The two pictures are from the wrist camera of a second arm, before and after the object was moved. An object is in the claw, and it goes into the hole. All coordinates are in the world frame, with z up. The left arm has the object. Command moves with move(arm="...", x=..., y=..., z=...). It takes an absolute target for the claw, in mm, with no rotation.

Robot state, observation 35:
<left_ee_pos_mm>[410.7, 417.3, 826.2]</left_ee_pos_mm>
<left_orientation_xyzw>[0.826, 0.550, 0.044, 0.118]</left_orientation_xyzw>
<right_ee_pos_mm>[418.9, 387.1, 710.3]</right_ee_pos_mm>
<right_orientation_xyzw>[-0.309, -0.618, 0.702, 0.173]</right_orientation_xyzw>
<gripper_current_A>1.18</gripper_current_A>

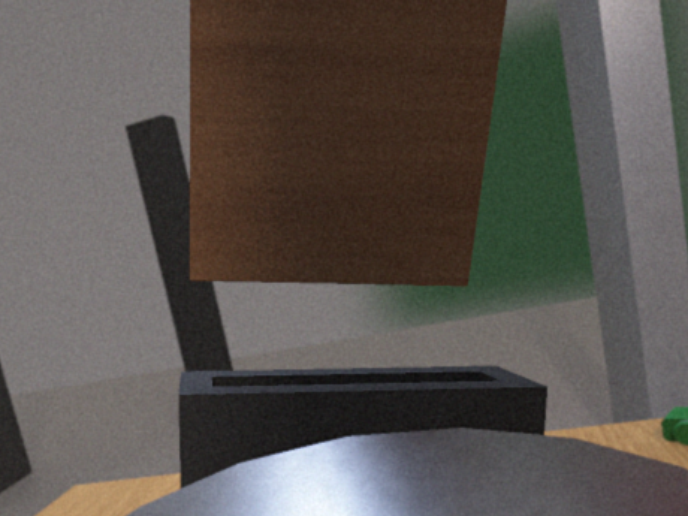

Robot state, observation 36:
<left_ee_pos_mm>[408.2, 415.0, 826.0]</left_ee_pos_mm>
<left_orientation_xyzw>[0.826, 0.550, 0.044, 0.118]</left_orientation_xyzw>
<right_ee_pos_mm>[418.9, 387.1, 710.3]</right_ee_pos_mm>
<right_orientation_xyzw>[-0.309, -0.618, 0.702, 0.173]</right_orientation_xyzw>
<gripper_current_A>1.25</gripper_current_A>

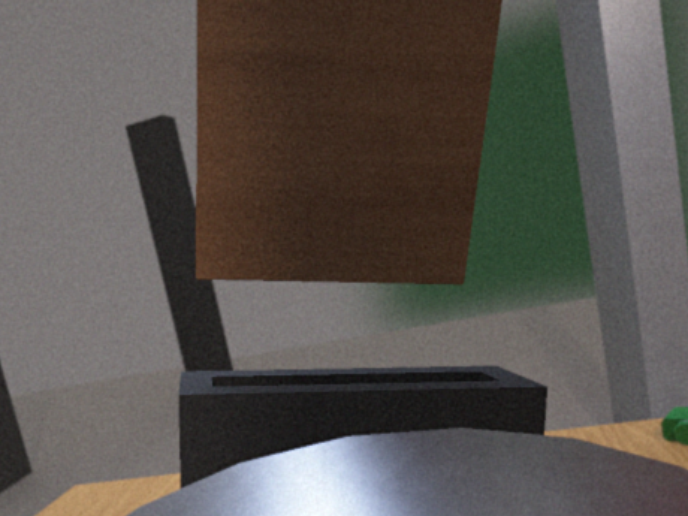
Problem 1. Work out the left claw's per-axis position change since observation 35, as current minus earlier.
[-2.5, -2.3, -0.2]
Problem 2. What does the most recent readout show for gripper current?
1.25 A
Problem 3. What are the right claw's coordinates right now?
[418.9, 387.1, 710.3]
